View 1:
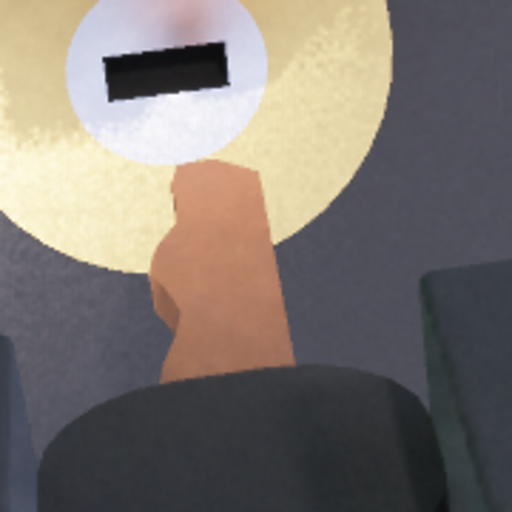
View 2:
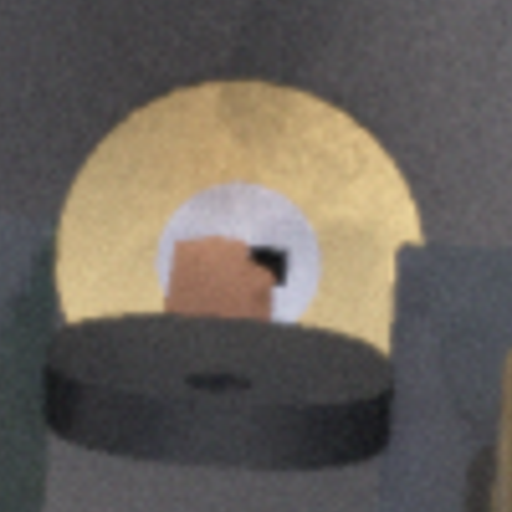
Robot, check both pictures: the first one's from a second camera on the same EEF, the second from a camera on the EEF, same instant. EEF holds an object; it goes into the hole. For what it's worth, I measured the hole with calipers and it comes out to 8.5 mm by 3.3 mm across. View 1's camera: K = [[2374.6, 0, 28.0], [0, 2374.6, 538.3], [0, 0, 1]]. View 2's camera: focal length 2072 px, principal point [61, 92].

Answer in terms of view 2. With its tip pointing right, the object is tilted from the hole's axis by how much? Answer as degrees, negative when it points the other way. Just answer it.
+0.1
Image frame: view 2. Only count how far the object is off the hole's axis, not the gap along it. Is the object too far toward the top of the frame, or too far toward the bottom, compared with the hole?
Too far toward the top
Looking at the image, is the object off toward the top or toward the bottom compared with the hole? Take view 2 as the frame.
It's off toward the top of the image.
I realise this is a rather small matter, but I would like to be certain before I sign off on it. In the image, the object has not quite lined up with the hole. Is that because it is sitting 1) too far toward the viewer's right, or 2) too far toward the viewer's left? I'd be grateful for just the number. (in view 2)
2
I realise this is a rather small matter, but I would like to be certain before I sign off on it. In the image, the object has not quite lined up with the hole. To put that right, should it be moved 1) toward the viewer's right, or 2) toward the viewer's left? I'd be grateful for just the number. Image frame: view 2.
1
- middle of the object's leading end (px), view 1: [198, 180]
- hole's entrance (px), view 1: [166, 71]
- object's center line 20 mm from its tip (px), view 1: [216, 321]
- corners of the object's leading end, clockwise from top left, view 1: [177, 164], [213, 158], [218, 196], [183, 202]
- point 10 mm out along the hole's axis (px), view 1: [172, 129]
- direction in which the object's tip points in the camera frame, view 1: [0.01, -0.54, 0.84]
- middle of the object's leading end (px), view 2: [225, 253]
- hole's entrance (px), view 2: [238, 263]
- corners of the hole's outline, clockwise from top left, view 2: [190, 239], [290, 248], [286, 286], [187, 277]
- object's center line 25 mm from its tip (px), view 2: [221, 327]
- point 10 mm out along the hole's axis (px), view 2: [238, 288]
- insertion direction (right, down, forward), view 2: [0.09, -0.12, 0.99]
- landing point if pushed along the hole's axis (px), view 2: [226, 226]
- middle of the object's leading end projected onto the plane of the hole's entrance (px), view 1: [189, 110]
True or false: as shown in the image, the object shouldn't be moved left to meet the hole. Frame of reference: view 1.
False
